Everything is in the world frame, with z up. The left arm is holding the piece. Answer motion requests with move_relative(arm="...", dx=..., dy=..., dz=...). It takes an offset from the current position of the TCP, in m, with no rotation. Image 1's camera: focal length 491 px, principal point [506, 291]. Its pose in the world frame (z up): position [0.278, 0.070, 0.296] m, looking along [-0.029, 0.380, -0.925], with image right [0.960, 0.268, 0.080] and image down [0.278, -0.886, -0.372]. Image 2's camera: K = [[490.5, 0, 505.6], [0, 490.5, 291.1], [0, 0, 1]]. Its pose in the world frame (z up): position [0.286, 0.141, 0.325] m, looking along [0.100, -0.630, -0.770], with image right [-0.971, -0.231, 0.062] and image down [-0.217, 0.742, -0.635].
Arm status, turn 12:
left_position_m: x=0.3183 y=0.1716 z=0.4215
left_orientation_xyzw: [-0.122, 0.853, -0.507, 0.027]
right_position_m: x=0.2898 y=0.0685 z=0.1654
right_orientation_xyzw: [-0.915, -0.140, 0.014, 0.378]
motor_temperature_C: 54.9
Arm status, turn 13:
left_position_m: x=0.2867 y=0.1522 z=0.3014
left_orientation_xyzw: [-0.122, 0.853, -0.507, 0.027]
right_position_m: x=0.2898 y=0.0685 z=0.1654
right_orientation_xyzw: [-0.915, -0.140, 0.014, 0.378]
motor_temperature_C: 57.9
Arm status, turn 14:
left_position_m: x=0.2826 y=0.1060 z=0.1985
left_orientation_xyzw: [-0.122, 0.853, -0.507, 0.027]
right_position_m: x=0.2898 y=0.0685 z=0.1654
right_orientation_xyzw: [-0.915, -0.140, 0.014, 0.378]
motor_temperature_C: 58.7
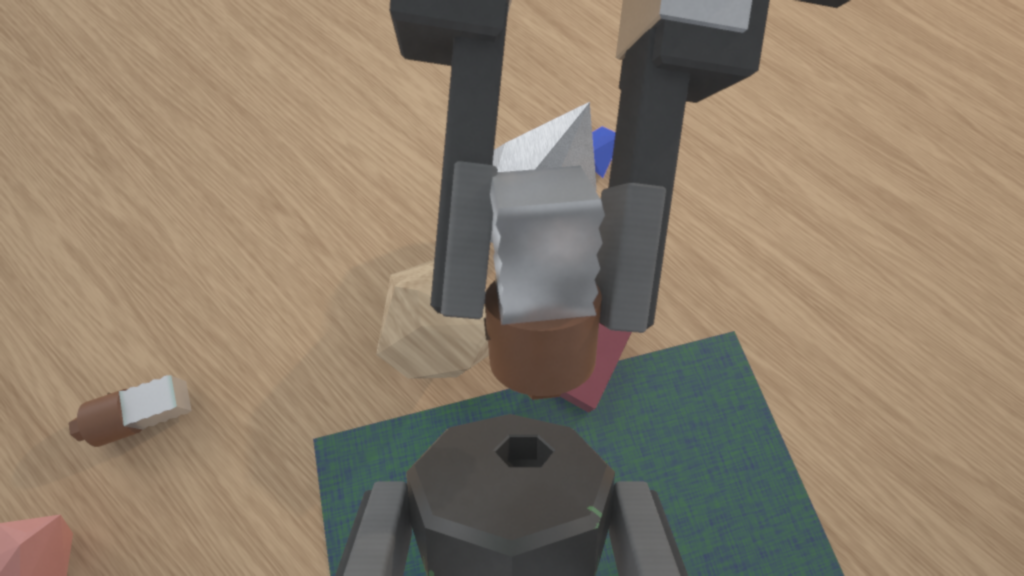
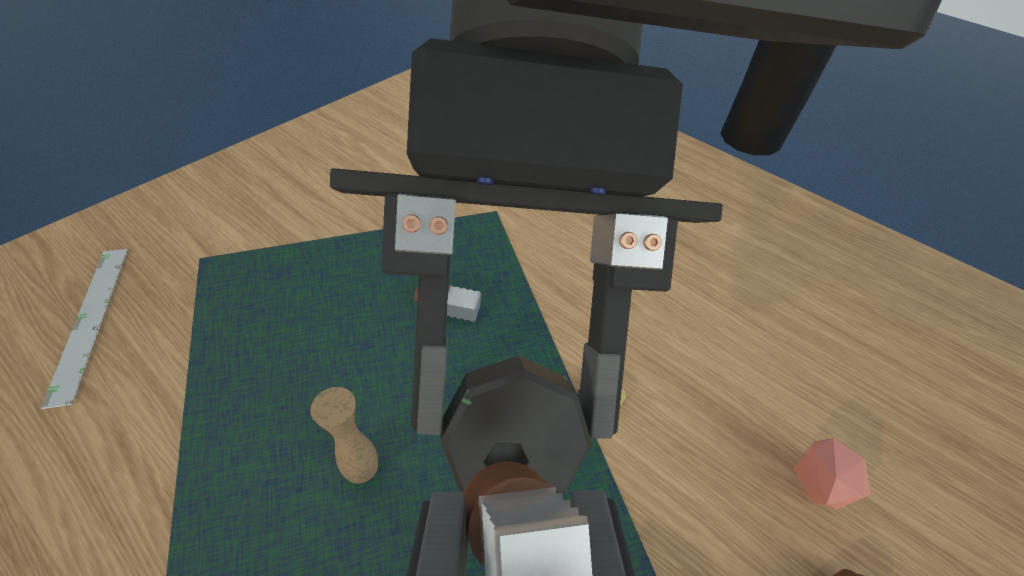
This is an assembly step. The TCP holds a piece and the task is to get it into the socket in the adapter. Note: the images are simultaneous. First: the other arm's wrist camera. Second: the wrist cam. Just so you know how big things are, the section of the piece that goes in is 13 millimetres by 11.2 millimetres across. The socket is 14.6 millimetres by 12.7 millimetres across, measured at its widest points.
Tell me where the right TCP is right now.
x=0.2898 y=0.0685 z=0.1654
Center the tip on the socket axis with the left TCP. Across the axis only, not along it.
move_relative(arm="left", dx=-0.0040, dy=-0.0005, dz=-0.0011)
